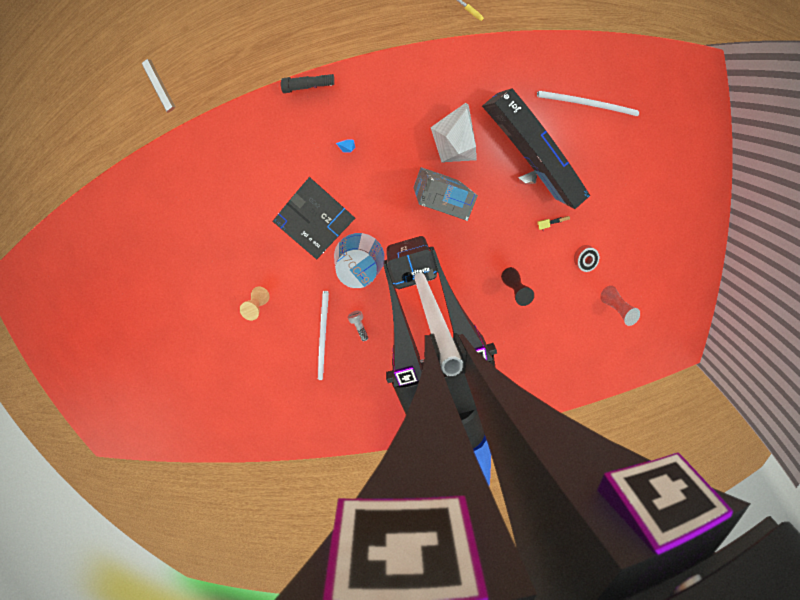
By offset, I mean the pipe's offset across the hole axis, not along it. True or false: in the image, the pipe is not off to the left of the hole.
True
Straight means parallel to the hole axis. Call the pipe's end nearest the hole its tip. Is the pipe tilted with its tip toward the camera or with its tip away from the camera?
It's tilted 11° with its tip away from the camera.
